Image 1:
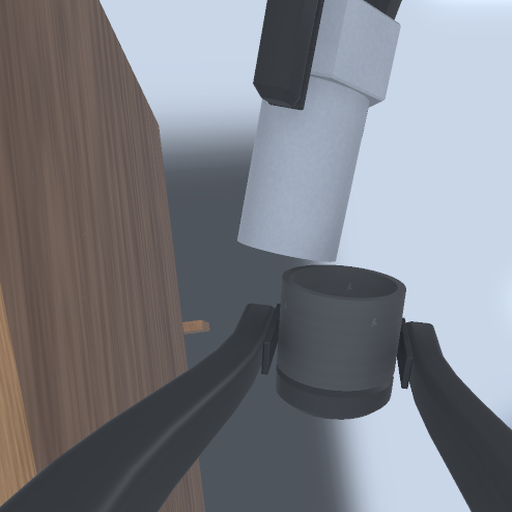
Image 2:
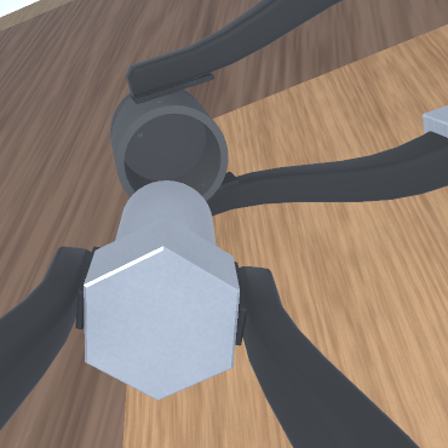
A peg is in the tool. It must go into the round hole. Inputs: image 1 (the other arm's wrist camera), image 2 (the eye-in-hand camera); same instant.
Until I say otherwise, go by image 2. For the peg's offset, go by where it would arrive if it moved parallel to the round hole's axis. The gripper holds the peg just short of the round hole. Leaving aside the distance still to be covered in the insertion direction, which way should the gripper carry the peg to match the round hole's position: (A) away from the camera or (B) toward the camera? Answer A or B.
B
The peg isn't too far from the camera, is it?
Yes, it is.
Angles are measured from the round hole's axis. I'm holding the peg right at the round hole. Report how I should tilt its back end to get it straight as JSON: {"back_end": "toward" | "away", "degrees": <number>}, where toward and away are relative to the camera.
{"back_end": "away", "degrees": 7}
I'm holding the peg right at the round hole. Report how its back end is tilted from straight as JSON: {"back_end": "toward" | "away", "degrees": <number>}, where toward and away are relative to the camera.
{"back_end": "toward", "degrees": 7}
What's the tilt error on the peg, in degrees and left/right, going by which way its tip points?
7° right
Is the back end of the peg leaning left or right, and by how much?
Left, 7°
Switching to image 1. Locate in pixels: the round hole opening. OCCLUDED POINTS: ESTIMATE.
(344, 280)
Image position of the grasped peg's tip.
(287, 250)
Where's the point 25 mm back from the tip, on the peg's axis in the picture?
(307, 146)
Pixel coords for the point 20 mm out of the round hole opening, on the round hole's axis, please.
(353, 195)
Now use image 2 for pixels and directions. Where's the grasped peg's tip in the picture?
(166, 224)
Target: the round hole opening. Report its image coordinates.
(173, 161)
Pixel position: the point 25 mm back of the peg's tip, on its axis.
(164, 262)
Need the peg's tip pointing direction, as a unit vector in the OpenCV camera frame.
[0.00, -0.37, 0.93]
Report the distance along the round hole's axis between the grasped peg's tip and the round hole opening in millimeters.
4.5 mm
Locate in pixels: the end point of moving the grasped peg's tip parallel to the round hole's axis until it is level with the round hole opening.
(164, 217)
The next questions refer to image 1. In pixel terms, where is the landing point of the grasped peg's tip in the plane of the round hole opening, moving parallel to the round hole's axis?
(286, 267)
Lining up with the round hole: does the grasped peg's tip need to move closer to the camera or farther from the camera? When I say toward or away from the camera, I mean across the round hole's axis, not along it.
closer
